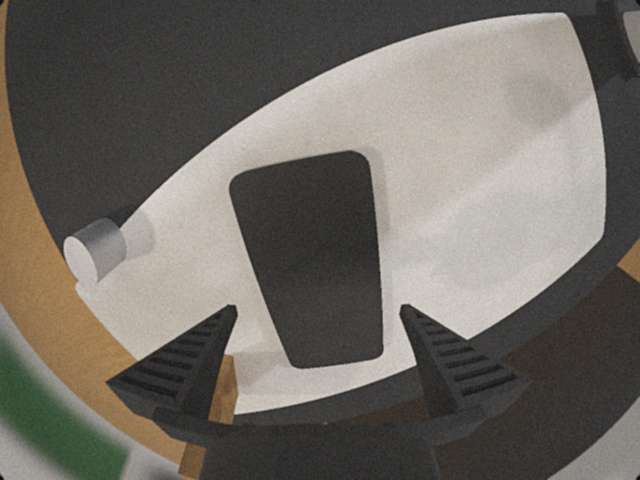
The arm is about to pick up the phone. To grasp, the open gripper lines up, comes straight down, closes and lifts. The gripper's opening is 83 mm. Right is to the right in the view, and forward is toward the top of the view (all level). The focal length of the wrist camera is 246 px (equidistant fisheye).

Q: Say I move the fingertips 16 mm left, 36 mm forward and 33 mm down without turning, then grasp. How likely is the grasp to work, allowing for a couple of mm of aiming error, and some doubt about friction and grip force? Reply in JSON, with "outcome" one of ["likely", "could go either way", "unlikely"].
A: {"outcome": "unlikely"}

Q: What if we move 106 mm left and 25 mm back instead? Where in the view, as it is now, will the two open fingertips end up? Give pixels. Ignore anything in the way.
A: [114, 321] and [209, 338]

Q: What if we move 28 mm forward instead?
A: [227, 262] and [409, 262]

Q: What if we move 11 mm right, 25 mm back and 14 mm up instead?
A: [261, 362] and [416, 357]
